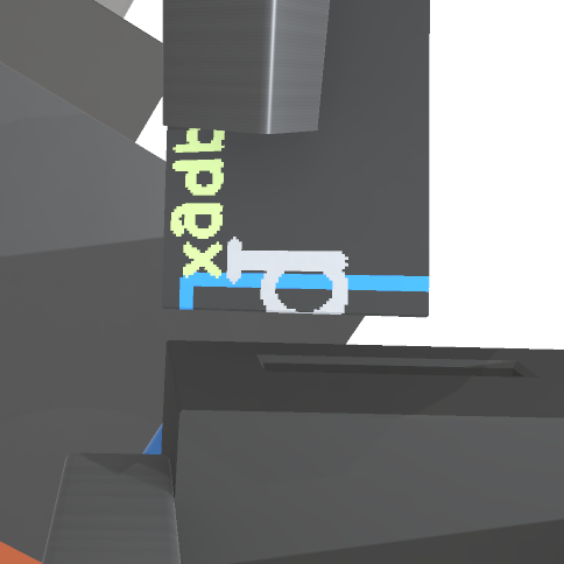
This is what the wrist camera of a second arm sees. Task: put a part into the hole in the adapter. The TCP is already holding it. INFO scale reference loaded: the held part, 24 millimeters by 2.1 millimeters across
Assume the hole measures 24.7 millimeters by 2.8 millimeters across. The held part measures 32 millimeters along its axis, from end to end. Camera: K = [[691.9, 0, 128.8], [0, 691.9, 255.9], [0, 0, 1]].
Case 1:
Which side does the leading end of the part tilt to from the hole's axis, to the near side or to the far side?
Near side

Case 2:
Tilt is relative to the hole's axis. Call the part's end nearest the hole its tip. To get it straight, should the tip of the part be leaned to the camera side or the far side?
Lean it 18° to the far side.

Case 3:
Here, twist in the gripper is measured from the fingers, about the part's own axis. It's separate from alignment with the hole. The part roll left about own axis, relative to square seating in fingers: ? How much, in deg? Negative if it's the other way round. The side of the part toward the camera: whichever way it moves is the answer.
-24

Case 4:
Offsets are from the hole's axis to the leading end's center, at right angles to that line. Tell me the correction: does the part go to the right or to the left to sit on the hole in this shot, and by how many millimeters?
To the right, 10.0 millimeters

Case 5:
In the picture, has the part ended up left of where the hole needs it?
Yes

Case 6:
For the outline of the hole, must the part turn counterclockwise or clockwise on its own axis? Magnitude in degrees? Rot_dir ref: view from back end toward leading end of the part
Counterclockwise, 19°

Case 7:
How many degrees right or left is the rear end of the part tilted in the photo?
6° left.

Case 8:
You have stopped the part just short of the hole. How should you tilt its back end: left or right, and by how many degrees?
Right, 6°

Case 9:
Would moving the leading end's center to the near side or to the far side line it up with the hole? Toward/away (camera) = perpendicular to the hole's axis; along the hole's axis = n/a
Far side
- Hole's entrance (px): [394, 365]
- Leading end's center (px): [288, 312]
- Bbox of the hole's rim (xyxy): [263, 357, 530, 374]
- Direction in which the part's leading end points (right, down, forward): [-0.03, 1.00, -0.07]
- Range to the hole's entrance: 7.2 cm
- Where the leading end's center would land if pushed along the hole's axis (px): [283, 363]
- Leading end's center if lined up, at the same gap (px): [401, 315]
